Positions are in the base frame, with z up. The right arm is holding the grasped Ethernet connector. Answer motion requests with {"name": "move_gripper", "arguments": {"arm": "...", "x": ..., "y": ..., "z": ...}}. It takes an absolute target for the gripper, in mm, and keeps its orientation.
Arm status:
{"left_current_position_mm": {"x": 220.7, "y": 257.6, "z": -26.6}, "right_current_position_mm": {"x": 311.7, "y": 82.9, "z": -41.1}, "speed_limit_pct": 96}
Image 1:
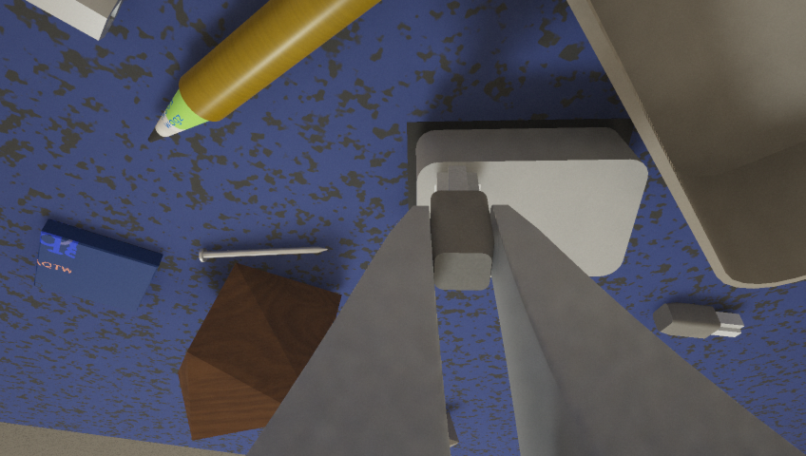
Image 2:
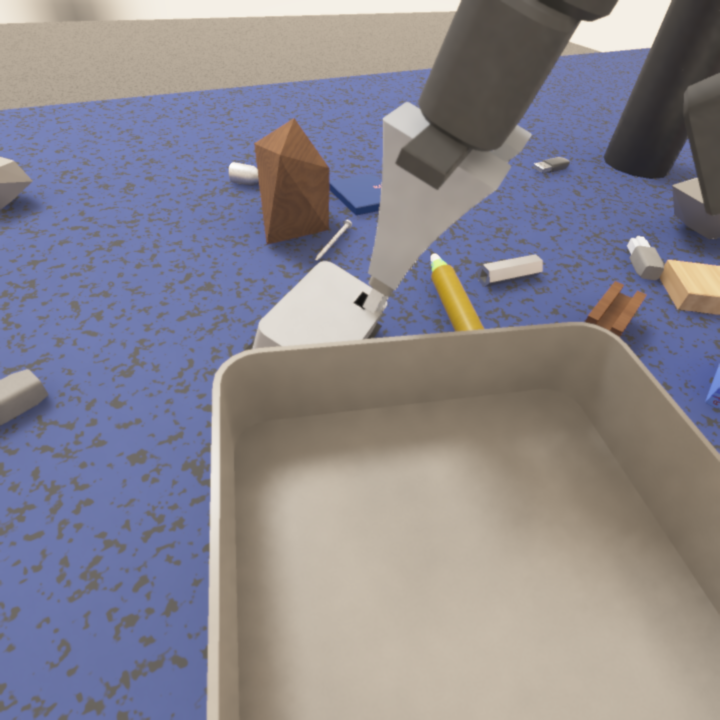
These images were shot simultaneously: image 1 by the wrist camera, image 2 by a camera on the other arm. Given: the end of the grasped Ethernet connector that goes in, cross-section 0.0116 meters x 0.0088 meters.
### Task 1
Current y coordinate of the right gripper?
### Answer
82.9 mm
